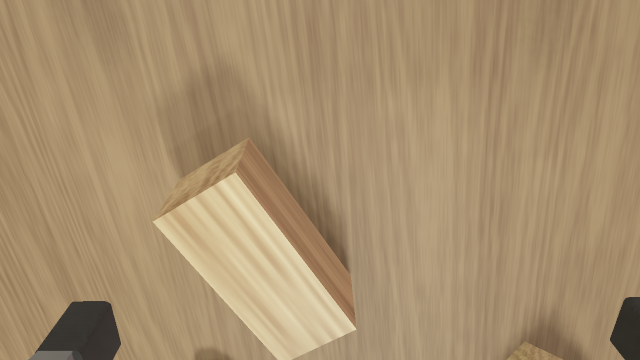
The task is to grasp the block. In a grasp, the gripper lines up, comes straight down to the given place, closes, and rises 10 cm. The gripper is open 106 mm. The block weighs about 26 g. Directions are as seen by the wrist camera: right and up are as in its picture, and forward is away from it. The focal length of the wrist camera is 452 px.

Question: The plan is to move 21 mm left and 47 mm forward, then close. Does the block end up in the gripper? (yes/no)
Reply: yes

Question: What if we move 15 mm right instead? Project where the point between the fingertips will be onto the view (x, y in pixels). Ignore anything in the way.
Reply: (437, 321)
